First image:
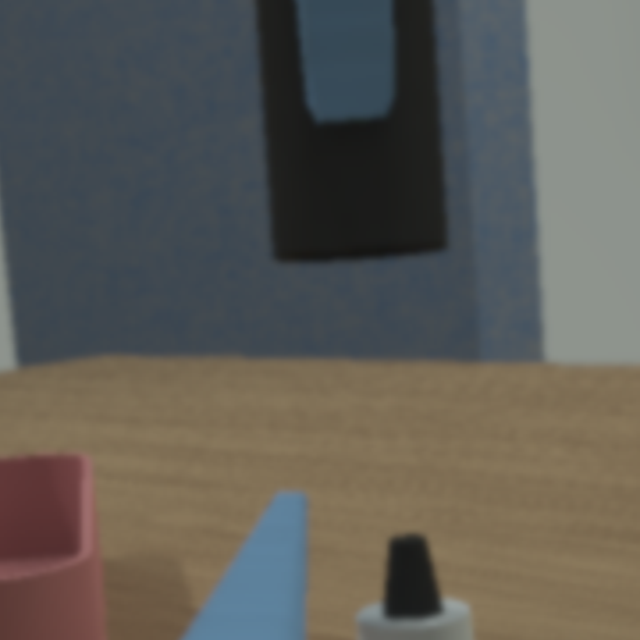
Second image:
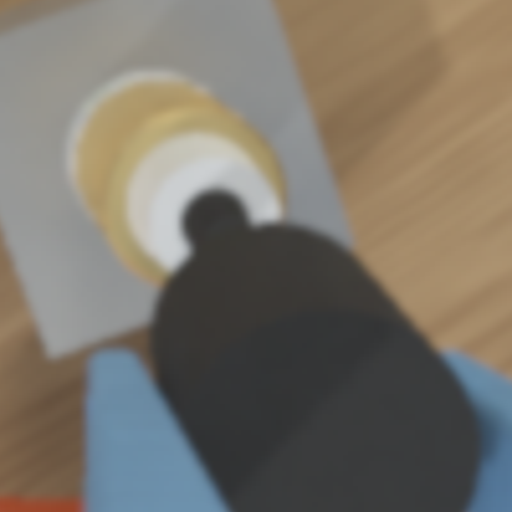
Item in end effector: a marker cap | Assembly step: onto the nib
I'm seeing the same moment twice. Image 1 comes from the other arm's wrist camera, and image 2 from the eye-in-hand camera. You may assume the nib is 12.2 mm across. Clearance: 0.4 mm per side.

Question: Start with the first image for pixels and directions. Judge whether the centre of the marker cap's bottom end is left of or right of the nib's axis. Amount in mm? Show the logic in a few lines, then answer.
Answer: Leading end at [360, 255], nib at [407, 538]
Gap along the axis ≈ 27.0 mm
Pushed straight on, it lands at [381, 537]
Its miss has a component of 26.3 px left
Scale that way ≈ 10.42 px/mm
Offset = 26.3 / 10.42 = 2.5 mm
=> 2.5 mm left
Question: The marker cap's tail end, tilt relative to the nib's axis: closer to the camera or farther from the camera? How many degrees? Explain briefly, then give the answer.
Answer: If it were straight, the marker cap would be seen about 89° from end-on
It's seen about 94° from end-on
Its tail end leans 94 - 89 = 5° farther from the camera, so its leading end points closer to the camera
=> 5° farther
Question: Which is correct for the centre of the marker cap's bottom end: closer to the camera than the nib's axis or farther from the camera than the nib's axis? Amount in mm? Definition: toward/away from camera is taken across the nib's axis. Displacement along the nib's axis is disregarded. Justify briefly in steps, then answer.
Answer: The first image: leading end at [360, 255], nib at [407, 538]
The second image: leading end at [268, 337], nib at [229, 237]
Let g be the gap along the axis, d the offset away from the first image's camera, and s the offset to the right in the first image
s ≈ -2.5 mm
In the first image it looks 26.7 mm out along the axis: 0.98 g + 0.21 d = 26.7
In the second image it looks 6.9 mm out along the axis: 0.24 g - 0.79 d - 0.56 s = 6.9
Solving: g = 27.0 mm, d = 1.2 mm
=> 1.2 mm farther
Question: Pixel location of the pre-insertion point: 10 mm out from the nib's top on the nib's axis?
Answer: [400, 434]
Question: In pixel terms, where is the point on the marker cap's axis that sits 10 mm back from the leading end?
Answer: [353, 147]
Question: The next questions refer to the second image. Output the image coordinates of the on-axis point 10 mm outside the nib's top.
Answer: [251, 260]
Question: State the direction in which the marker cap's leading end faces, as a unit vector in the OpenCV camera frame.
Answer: [0.09, -0.18, 0.98]
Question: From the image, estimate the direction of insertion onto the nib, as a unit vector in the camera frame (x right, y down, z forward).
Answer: [0.00, -0.21, 0.98]
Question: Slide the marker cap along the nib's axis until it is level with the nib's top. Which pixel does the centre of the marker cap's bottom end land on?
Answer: [206, 264]
